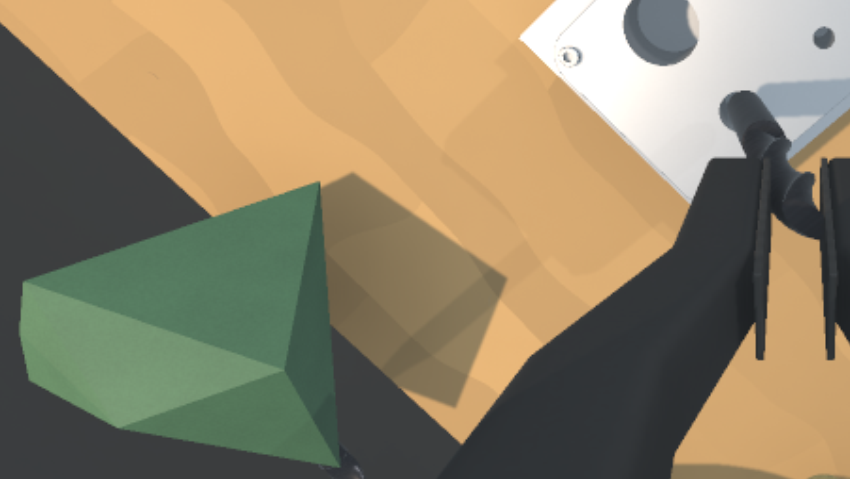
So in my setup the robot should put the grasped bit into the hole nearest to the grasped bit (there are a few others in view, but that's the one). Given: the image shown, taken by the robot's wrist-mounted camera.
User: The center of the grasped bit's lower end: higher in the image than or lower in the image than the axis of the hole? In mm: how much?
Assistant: Higher, 3.2 mm
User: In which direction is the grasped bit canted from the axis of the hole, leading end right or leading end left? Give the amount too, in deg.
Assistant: Left, 8°
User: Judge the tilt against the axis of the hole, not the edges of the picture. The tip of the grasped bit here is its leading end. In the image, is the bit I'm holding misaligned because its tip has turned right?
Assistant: No
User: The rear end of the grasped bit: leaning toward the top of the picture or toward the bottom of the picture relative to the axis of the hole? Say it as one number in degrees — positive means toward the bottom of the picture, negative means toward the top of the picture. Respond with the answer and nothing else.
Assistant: -3
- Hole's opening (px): x=740, y=112
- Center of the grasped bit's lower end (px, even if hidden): x=744, y=107
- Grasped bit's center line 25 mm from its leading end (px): x=756, y=129
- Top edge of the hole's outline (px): x=739, y=91
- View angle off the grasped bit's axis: 13°
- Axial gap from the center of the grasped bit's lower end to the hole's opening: 8.0 mm
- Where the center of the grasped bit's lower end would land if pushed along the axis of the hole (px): x=745, y=100
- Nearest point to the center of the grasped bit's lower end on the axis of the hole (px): x=739, y=119
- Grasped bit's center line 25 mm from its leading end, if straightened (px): x=740, y=135
